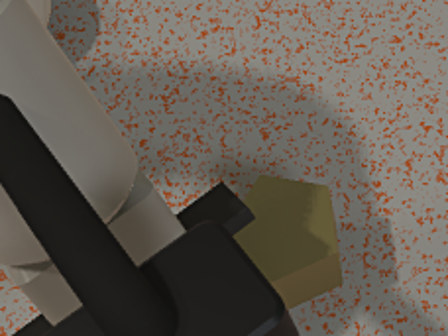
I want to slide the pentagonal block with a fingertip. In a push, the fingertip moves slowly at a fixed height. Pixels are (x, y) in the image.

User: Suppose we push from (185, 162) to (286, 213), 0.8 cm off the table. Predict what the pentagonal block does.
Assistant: It slides, and turns clockwise by about 15° (seen from above).
